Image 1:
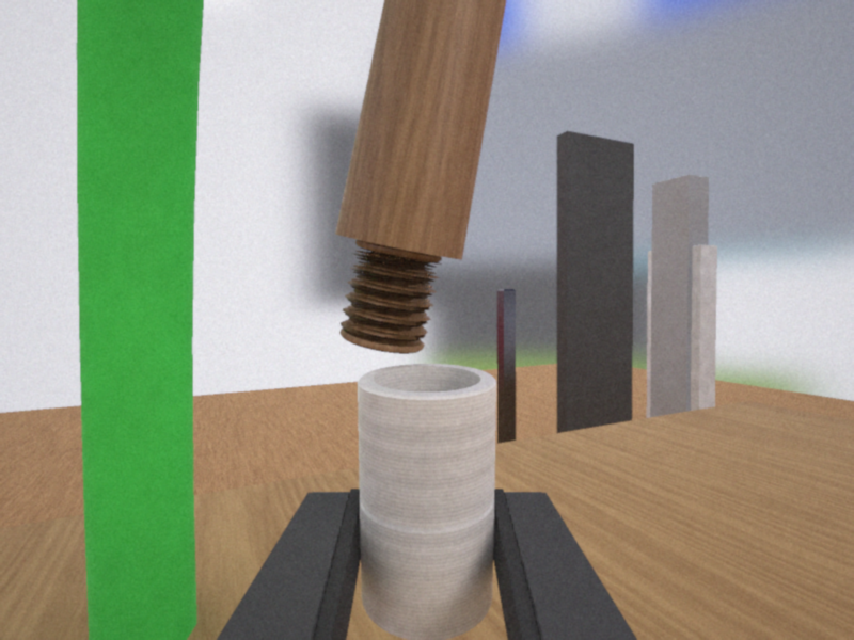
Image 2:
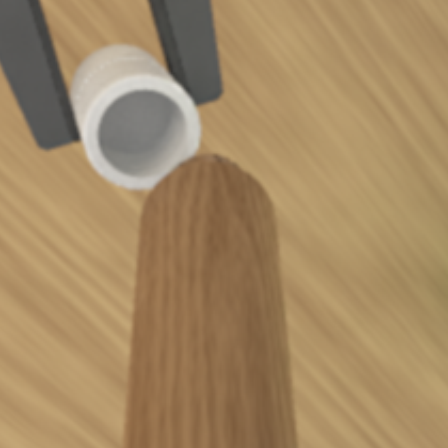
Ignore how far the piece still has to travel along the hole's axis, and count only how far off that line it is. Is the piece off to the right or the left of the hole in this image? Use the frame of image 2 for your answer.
The right

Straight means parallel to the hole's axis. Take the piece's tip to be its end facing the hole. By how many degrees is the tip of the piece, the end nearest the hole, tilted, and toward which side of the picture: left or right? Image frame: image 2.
12° to the right

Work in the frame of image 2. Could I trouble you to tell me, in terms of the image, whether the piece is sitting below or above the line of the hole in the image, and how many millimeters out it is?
Below, 10.8 mm

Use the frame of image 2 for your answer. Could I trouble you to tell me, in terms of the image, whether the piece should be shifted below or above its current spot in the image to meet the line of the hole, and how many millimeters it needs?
Above, 10.8 mm
